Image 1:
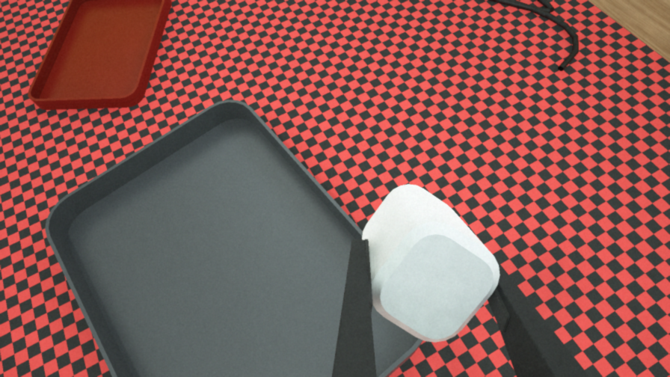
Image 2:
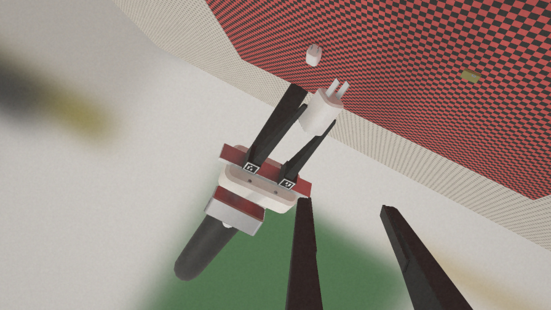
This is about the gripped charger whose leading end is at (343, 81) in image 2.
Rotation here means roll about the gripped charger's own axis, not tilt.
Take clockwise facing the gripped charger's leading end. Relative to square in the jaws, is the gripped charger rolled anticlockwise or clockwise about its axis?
Anticlockwise

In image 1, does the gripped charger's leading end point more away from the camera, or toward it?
Away

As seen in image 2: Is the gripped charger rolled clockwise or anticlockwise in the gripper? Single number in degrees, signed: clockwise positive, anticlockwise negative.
-28.3

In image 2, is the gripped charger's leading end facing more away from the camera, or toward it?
Toward

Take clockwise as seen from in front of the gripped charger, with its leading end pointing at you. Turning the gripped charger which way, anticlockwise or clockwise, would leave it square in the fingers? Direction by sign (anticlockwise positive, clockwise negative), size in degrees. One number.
-28.3

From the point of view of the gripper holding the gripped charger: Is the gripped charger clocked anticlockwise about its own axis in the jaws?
No
